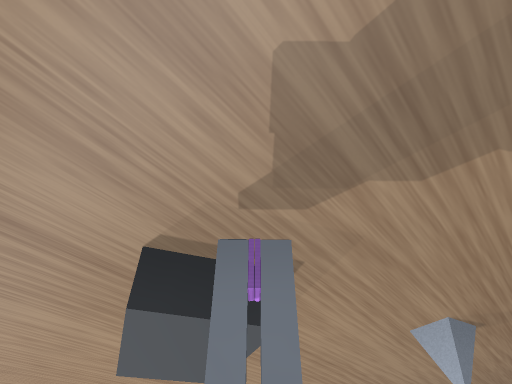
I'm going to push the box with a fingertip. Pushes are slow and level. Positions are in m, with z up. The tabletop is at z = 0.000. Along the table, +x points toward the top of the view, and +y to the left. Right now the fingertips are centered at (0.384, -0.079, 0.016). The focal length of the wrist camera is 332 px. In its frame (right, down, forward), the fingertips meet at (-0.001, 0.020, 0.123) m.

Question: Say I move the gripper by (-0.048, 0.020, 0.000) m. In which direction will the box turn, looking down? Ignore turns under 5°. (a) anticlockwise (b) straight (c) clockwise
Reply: b
